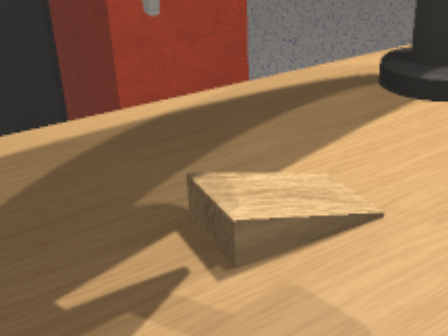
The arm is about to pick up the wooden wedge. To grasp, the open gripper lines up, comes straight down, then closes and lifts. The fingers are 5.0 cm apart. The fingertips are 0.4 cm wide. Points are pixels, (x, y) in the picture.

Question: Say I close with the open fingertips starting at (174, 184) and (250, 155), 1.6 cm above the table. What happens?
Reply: The fingers miss it, and close on air.
